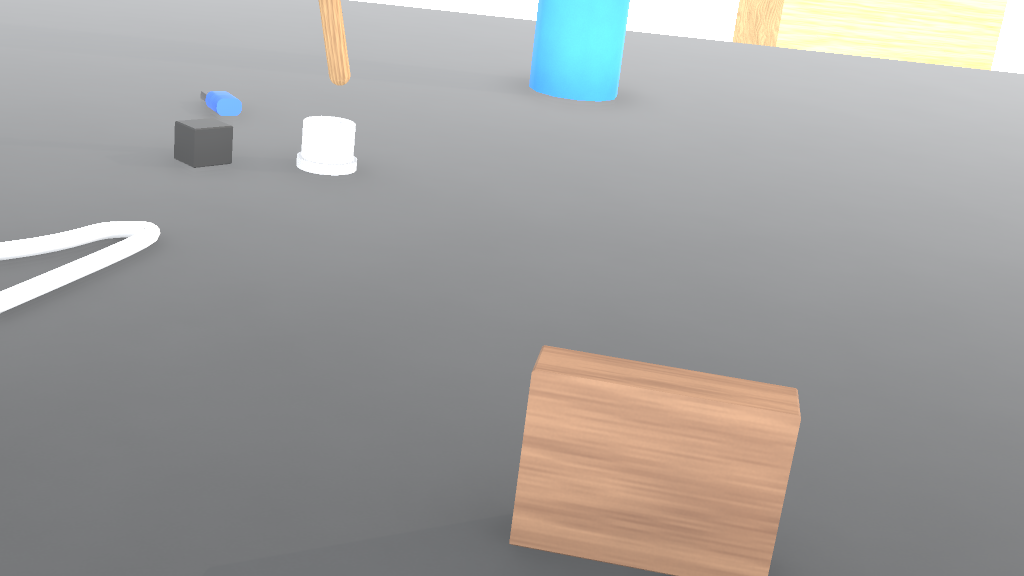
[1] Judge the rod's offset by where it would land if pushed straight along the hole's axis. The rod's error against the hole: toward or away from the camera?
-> Away

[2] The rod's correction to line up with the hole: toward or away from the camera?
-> Toward

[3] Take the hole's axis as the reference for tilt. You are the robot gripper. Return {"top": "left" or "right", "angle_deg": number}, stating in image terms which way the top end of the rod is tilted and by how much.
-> {"top": "left", "angle_deg": 12}

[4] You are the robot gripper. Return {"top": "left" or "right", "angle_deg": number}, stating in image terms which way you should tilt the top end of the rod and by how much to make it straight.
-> {"top": "right", "angle_deg": 12}

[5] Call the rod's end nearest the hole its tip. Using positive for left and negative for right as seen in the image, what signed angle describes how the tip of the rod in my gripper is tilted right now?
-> -12°

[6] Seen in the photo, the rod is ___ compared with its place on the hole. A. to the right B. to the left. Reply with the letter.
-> A
